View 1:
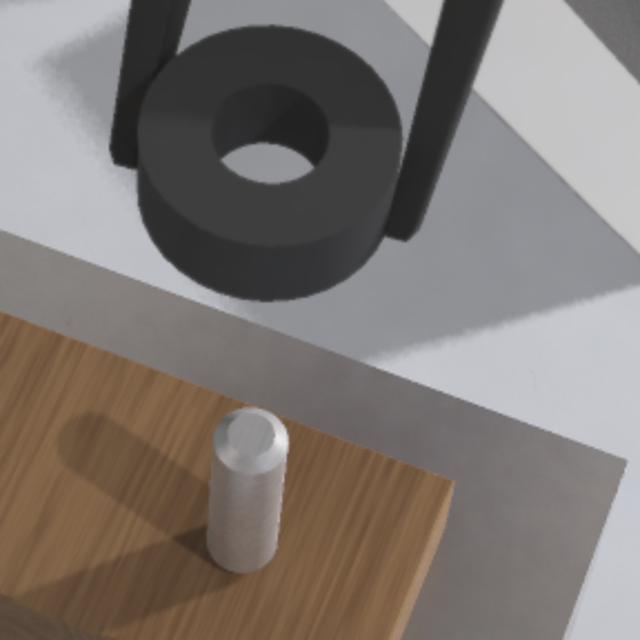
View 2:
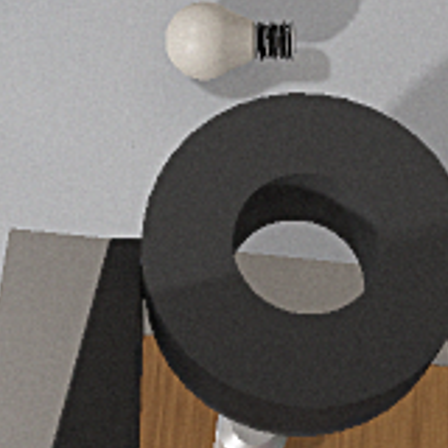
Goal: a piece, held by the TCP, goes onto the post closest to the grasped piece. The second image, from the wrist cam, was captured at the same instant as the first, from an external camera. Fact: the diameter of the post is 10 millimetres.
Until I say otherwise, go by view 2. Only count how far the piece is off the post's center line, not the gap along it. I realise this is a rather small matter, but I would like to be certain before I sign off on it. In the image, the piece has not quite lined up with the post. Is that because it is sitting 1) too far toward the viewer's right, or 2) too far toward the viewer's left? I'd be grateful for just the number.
1
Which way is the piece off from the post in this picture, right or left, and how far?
Right, 0.9 mm
